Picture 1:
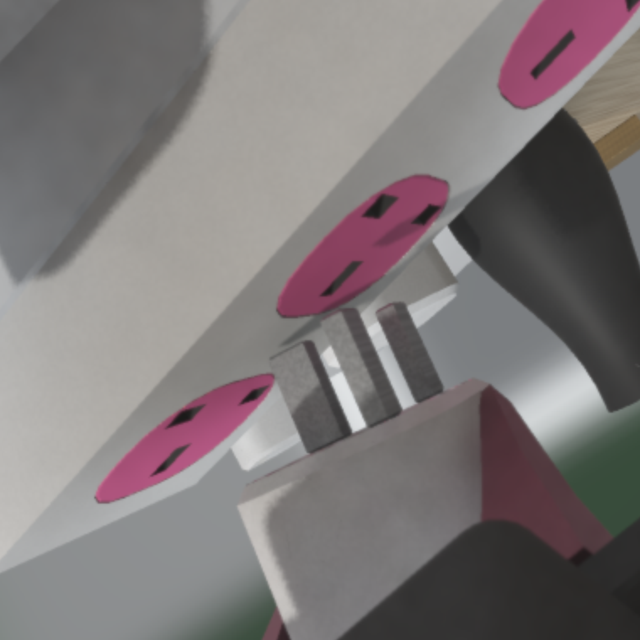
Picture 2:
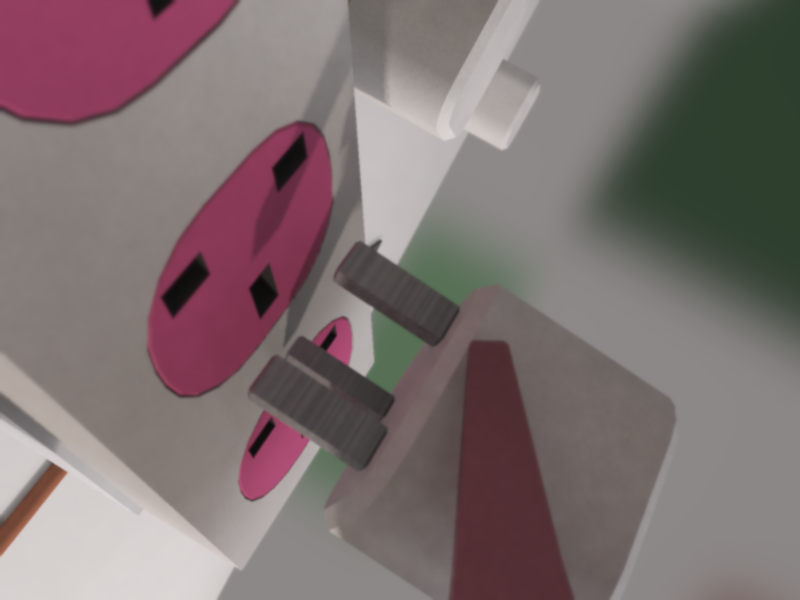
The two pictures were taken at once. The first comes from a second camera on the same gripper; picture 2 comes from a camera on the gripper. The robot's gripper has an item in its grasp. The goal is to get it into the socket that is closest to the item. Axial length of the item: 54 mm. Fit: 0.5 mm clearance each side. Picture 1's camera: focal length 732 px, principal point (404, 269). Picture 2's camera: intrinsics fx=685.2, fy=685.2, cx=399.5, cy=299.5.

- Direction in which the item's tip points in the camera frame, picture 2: [-0.83, -0.55, -0.01]
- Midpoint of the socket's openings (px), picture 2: (255, 263)
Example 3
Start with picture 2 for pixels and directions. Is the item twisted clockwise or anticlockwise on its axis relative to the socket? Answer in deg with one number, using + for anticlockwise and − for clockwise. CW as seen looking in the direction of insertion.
-0.4
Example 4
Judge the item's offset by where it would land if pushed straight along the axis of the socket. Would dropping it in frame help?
No
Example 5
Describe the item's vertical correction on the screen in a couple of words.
Move it up
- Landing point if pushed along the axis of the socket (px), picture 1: (307, 313)
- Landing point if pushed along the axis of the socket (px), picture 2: (272, 324)
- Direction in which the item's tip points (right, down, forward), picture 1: [-0.42, -0.90, 0.16]
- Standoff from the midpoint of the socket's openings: 4.3 mm
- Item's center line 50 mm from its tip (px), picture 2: (561, 512)
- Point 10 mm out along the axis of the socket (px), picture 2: (316, 293)
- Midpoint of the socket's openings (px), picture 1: (369, 249)
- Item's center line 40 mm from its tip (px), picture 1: (415, 543)
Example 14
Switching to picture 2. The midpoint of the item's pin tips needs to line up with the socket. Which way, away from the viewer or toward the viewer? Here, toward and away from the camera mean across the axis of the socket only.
Toward
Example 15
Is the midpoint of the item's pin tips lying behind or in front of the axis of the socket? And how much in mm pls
Behind, 15.2 mm
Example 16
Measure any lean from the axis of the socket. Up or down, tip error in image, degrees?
Up 6.9°
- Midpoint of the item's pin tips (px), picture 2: (295, 336)
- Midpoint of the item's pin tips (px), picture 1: (322, 331)
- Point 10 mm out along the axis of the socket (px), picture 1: (405, 291)
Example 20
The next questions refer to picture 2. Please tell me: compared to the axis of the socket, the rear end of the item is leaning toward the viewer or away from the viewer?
Away
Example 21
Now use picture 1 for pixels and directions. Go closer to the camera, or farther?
Closer.
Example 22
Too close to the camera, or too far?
Too far.
